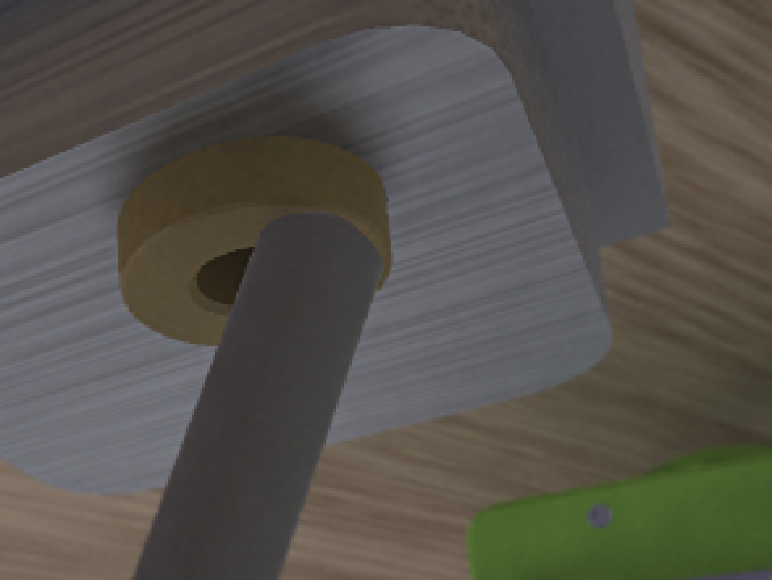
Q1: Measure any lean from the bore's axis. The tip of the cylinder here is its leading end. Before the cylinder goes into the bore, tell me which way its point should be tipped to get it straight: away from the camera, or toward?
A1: Toward
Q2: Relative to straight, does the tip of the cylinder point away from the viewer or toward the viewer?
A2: away
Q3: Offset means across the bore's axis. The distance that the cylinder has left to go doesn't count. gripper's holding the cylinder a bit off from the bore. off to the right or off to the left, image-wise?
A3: to the right
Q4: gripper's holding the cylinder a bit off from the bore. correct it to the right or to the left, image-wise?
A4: to the left
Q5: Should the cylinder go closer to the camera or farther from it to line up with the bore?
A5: Farther
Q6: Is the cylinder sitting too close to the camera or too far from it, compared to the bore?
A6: Too close
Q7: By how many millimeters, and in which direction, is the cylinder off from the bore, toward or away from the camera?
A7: 12 mm toward the camera
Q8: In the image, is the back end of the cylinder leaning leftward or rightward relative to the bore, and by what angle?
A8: Leftward, 20.7°
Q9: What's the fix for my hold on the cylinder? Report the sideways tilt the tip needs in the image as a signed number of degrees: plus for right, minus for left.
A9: -20.7°
